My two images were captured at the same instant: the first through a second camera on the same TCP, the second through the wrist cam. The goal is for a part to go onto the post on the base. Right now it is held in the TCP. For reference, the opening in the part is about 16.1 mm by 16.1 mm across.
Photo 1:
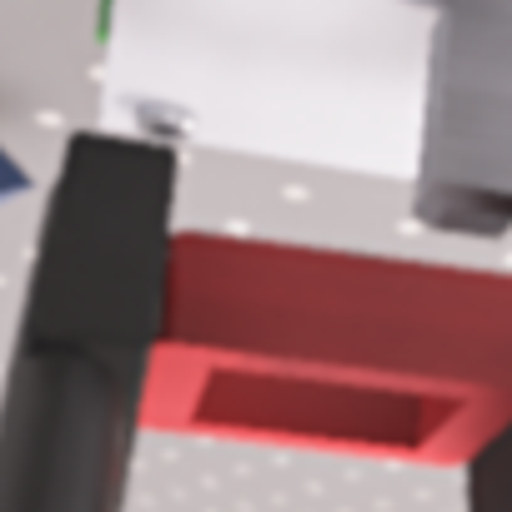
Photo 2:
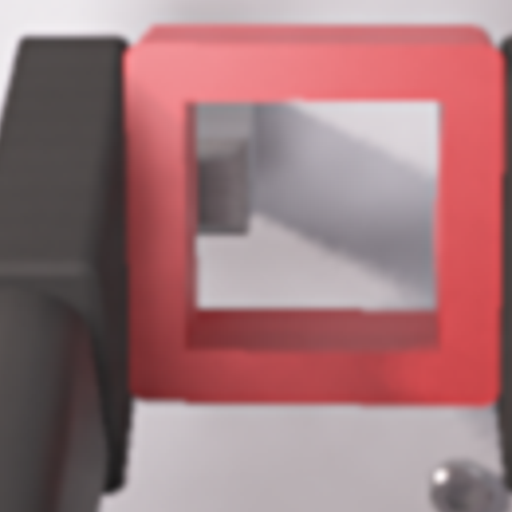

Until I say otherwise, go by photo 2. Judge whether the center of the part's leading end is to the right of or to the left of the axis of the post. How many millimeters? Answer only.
8.3 mm right

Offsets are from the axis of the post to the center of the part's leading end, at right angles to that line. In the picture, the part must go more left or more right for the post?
More left

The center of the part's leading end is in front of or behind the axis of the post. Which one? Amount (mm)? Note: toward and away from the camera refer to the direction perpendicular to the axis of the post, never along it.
3.1 mm in front

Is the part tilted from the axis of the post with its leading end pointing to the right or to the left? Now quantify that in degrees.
1 degree right

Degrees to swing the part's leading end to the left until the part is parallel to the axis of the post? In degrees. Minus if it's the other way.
1

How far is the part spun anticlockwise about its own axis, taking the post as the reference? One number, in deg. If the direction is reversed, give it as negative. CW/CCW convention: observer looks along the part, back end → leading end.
0
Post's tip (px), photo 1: [473, 224]
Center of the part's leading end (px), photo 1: [331, 303]
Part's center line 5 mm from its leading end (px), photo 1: [325, 375]
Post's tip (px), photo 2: [196, 192]
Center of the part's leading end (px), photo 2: [316, 192]
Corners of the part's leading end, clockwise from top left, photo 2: [142, 22], [491, 23], [486, 359], [147, 356]
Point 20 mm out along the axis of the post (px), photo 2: [168, 297]
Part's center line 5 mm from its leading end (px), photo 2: [314, 215]
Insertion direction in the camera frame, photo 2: [0.00, -0.12, 0.99]
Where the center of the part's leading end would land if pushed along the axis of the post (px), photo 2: [316, 165]
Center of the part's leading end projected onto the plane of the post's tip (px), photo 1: [342, 213]

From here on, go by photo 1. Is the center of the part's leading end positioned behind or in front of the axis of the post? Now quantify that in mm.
0.6 mm behind
